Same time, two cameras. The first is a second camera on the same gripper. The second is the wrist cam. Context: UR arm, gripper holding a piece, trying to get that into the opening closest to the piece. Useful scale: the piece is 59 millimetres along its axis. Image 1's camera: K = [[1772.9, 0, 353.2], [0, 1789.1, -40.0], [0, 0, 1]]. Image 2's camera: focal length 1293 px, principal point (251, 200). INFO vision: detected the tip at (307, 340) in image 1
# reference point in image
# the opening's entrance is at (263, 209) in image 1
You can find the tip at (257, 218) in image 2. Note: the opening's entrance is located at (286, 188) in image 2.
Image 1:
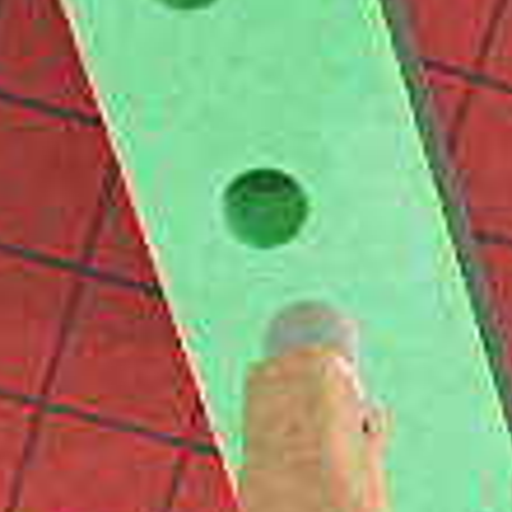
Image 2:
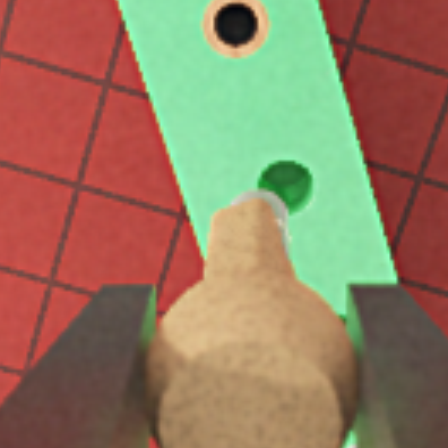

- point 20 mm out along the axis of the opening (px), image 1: (256, 300)
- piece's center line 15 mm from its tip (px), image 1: (311, 431)
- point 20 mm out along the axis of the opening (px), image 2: (291, 233)
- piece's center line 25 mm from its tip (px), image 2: (254, 287)
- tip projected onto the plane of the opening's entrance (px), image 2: (255, 170)
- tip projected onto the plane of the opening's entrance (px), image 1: (309, 236)

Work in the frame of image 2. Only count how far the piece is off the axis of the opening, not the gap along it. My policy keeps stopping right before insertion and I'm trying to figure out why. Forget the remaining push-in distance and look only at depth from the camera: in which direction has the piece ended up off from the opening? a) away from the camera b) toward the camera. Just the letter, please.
b

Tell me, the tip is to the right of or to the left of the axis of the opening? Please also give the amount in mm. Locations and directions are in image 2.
left, 4 mm

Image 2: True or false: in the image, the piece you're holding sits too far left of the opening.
True

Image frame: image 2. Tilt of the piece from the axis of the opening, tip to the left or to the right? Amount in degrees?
right, 1°
